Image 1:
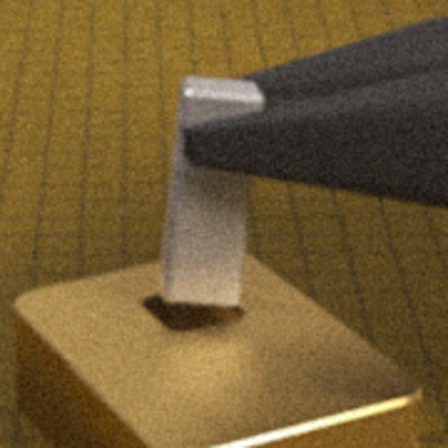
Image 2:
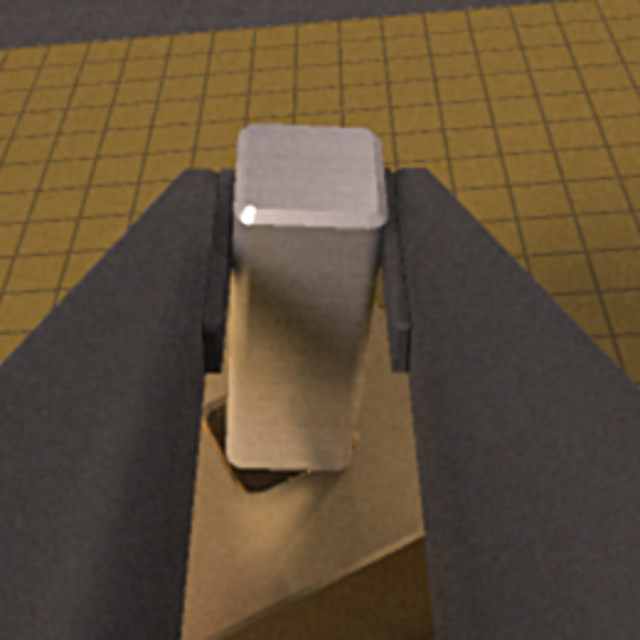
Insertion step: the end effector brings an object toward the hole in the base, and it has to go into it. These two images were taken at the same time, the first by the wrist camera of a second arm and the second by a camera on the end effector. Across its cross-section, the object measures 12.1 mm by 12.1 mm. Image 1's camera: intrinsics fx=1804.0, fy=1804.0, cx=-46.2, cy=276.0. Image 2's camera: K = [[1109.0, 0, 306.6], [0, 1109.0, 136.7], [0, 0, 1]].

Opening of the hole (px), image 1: (191, 308)
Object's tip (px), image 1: (197, 296)
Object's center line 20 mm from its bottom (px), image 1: (211, 173)
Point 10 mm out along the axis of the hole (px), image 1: (192, 251)
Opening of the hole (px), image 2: (278, 425)
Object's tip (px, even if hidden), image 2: (288, 421)
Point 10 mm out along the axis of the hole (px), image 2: (266, 354)
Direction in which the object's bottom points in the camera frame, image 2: [-0.06, 0.77, 0.64]
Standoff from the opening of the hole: 0.0015 m
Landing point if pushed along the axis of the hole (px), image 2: (290, 431)
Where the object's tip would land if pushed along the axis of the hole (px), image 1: (197, 304)

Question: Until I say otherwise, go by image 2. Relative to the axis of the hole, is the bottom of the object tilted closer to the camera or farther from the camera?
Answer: Farther

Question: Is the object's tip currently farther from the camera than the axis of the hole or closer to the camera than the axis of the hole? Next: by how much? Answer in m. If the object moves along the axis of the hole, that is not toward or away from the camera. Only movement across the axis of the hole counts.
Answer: 0.0010 m closer

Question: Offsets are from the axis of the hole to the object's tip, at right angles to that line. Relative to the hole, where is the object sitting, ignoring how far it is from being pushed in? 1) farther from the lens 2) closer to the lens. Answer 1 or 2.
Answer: 2

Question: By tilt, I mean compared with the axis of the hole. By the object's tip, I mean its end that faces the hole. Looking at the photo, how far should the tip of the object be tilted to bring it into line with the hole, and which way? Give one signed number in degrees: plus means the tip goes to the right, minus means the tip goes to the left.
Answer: 8°

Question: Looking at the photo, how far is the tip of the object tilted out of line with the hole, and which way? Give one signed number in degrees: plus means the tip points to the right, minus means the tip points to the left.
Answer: -8°

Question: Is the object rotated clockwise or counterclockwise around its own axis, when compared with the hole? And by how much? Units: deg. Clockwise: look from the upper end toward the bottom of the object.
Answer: 26° clockwise

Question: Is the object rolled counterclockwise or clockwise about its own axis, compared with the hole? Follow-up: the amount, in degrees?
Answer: 26° clockwise

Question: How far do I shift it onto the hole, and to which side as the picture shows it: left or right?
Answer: 1.1 mm to the left

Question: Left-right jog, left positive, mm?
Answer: 1.1 mm
